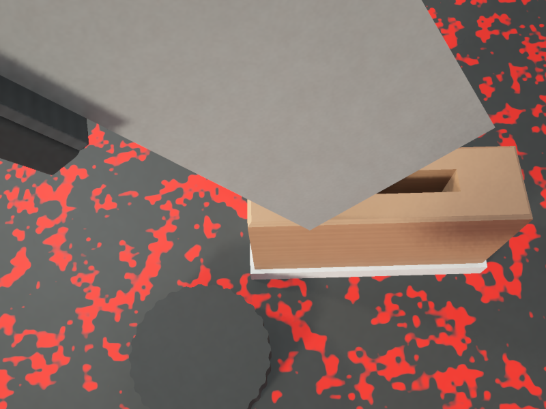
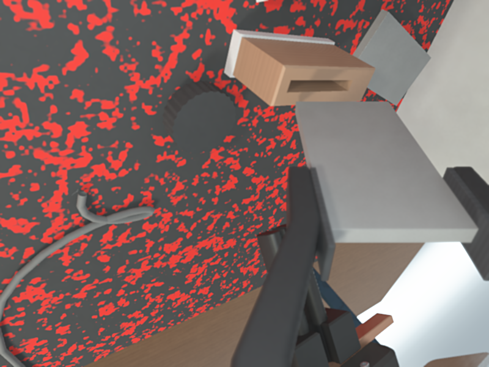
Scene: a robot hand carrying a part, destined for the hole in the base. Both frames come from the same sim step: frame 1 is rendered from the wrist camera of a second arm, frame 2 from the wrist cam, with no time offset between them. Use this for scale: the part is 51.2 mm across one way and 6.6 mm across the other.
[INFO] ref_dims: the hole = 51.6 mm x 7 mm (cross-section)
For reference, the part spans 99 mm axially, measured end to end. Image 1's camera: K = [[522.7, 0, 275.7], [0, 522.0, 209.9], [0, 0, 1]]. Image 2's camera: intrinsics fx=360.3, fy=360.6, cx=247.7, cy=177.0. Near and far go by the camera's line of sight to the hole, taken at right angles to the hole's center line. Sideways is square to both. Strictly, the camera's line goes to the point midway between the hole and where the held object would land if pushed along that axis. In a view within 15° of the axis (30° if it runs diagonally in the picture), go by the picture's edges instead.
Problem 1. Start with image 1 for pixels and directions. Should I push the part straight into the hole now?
No. Swing the part's back end 30 degrees right and 17 degrees away from the camera, pivoting on its tip. Twist it 15 degrees clockwise, as seen from its back end. Move the part 5.0 mm left and 3.3 mm away from the camera. Then slide it straight in.
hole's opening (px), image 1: [366, 182]
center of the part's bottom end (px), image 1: [390, 172]
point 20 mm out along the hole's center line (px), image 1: [378, 146]
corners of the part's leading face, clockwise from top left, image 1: [303, 209], [482, 106], [495, 128], [310, 230]
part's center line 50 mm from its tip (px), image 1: [277, 73]
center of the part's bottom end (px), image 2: [341, 106]
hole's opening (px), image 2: [321, 85]
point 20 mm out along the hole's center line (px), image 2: [346, 102]
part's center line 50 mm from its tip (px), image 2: [364, 156]
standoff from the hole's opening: 15.7 mm
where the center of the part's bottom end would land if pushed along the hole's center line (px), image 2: [322, 93]
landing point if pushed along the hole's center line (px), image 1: [379, 199]
